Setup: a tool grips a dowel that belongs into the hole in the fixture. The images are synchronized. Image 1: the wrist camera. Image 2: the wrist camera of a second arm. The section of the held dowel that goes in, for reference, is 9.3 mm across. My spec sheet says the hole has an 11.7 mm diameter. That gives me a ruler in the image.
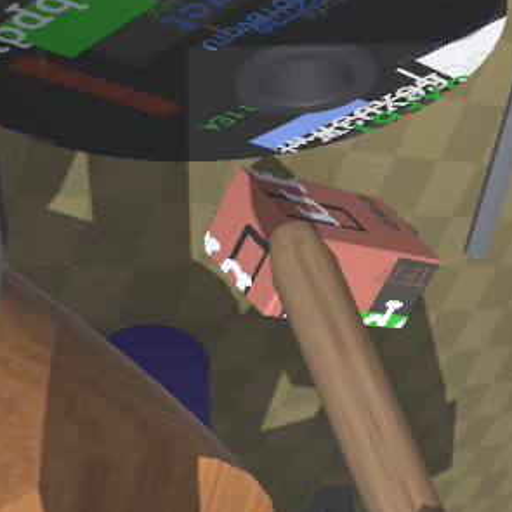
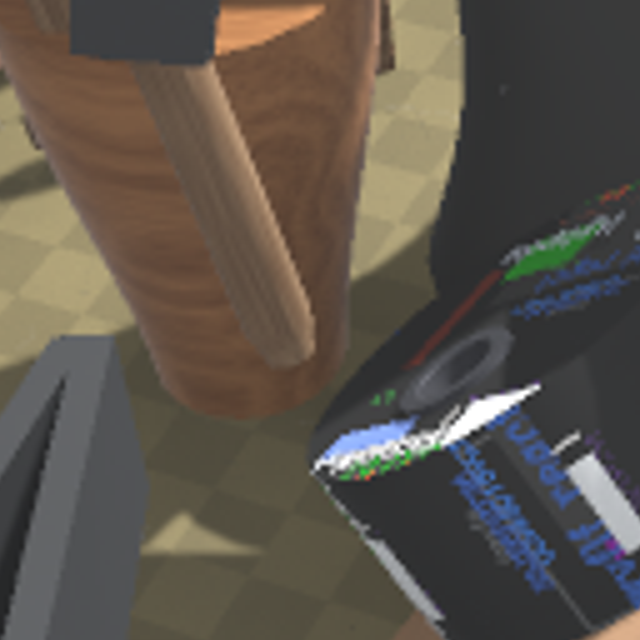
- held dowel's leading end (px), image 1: (290, 236)
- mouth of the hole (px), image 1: (306, 84)
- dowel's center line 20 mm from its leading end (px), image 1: (342, 360)
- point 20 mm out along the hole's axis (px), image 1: (328, 247)
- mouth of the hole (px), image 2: (453, 368)
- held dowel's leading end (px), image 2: (291, 354)
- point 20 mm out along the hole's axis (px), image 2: (363, 247)
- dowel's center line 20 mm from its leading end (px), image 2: (237, 224)
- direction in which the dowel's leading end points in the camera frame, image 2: [0.28, 0.78, 0.56]
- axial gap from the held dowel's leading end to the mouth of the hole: 13 mm
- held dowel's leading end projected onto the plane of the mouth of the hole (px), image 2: (349, 429)
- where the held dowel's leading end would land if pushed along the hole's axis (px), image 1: (277, 141)

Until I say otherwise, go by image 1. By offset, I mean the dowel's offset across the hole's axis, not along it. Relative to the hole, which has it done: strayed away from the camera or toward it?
away

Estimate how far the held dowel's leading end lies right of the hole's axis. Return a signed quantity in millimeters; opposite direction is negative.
-5

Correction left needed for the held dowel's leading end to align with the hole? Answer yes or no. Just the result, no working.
no

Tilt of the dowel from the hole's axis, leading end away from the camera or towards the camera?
away

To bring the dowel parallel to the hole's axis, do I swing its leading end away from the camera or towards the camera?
towards

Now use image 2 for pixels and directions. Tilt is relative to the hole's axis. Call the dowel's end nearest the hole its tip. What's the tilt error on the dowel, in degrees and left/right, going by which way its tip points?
14° left

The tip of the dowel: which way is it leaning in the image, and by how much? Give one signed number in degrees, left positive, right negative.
14°
